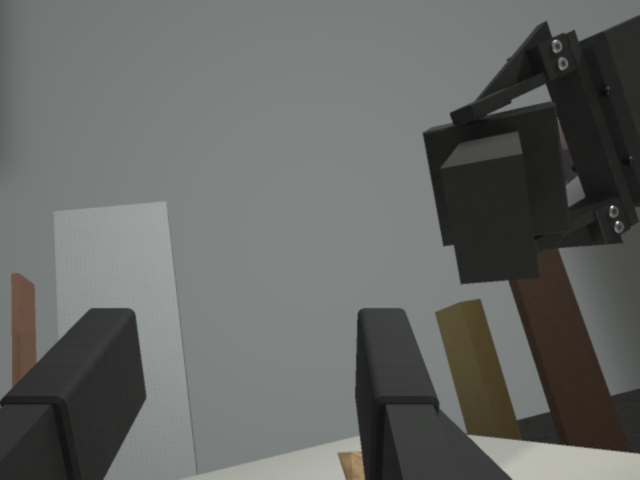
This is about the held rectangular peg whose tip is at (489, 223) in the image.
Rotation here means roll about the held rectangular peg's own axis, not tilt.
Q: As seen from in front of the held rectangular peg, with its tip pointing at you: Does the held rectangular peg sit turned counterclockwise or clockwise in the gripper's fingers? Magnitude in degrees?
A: 11.1° clockwise
